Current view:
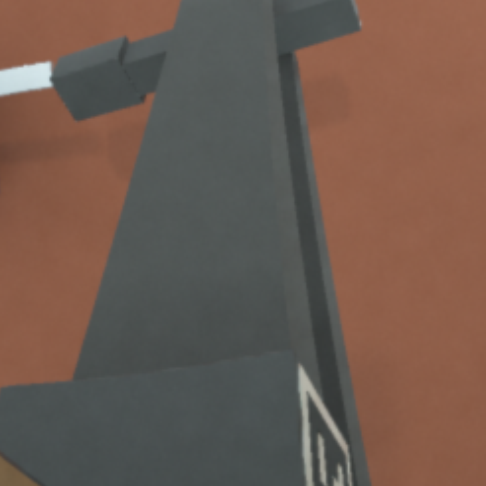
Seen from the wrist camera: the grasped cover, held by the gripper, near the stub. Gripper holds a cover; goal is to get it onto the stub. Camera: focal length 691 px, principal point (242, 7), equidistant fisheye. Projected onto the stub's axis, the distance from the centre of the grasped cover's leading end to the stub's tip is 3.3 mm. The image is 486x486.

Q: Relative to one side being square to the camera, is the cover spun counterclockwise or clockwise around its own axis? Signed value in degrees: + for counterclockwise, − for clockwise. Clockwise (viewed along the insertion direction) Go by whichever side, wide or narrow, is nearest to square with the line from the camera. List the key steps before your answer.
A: Across its leading end, its midline runs from (53, 67) to (80, 111)
Square to the camera, that would run from (59, 62) to (75, 116)
So it's rolled about 29° counterclockwise
Answer: 29
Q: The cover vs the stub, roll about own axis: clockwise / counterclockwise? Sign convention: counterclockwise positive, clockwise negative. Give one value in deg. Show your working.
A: Across its leading end, its midline runs from (53, 67) to (80, 111)
Matched to the stub, that would run from (61, 62) to (72, 117)
So it's rolled about 41° counterclockwise
Answer: 41
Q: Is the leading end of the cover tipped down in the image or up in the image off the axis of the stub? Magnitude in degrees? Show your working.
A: Leading end at (67, 89)
50 mm back along its center line: (294, 20)
If it were straight, that would be at (301, 50)
The difference has a component of 30.9 px up in the image
At about 5.32 px/mm, that's 30.9 / 5.32 = 5.8 mm
Its rear end leans asin(5.8 / 50) = 7° that way, so its leading end points down in the image
Answer: 7° down
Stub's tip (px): (53, 74)
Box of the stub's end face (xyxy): [49, 61, 56, 87]
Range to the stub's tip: 14.9 cm
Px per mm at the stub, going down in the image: 4.7
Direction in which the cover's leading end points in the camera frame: [-0.93, 0.30, 0.22]
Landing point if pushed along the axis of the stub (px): (53, 91)
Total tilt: 7°
